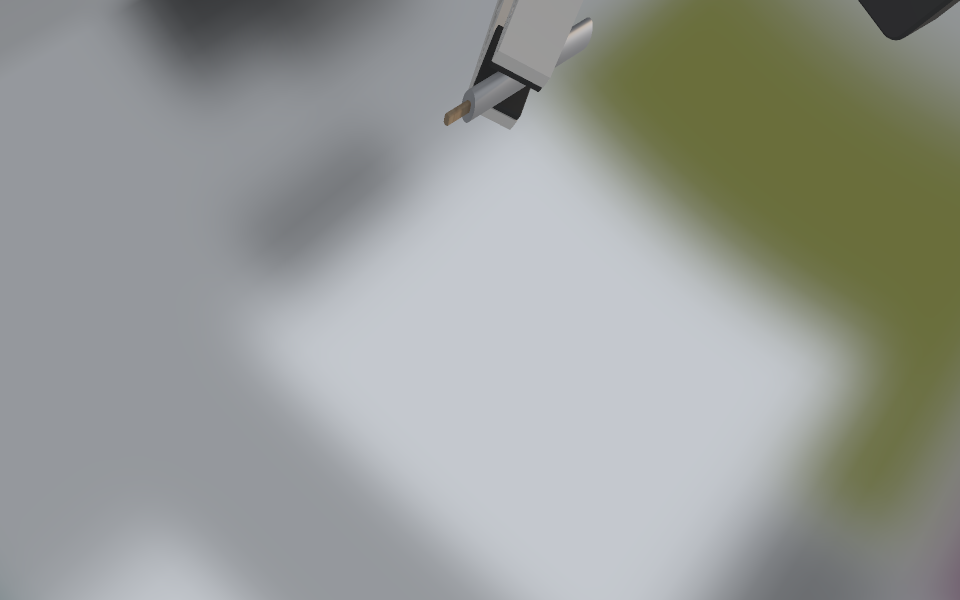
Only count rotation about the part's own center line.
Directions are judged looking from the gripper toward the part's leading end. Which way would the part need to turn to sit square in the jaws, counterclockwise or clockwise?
Counterclockwise
